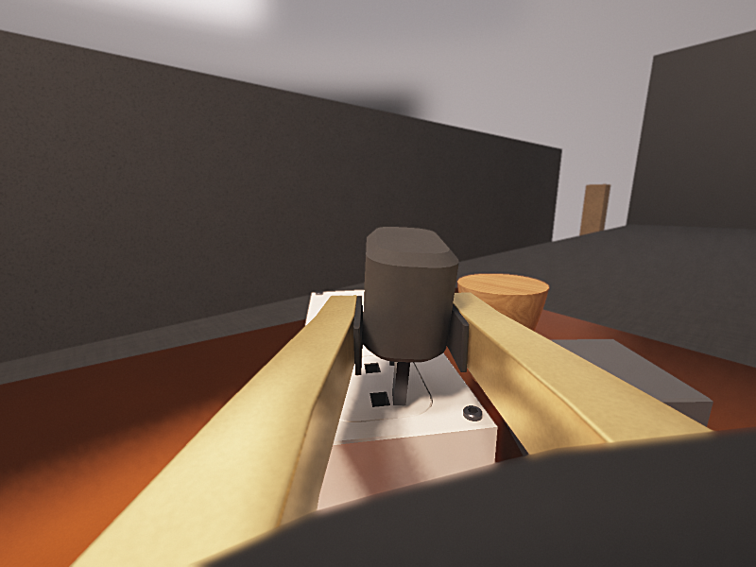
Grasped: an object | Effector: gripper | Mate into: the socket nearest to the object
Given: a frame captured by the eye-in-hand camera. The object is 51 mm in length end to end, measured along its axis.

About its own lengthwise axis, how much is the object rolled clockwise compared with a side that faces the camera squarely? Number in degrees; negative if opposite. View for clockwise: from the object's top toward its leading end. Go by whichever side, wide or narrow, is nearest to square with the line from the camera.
-7
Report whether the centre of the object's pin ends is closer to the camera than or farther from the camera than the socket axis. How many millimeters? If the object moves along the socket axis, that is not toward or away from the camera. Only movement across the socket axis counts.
Closer, 3 mm
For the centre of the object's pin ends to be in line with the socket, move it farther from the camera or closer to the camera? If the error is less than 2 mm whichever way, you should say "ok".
Farther
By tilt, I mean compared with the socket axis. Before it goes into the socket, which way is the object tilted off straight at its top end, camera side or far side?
Camera side
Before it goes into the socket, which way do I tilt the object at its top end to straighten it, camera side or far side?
Far side
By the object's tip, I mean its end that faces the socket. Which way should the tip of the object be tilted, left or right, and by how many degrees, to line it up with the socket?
Right, 4 degrees
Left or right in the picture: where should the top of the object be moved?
Left
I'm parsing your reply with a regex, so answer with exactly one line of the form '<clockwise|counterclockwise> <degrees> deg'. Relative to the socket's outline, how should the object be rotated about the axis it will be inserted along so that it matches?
counterclockwise 6 deg
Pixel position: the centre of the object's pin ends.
(396, 379)
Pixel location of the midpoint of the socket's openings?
(375, 382)
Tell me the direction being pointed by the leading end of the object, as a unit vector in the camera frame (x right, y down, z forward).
[-0.06, 0.94, 0.35]
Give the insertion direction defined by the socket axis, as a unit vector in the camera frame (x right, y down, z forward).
[0.01, 0.97, 0.25]
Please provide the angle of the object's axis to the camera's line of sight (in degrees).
54°
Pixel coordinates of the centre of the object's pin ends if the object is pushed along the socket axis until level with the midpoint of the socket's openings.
(396, 386)
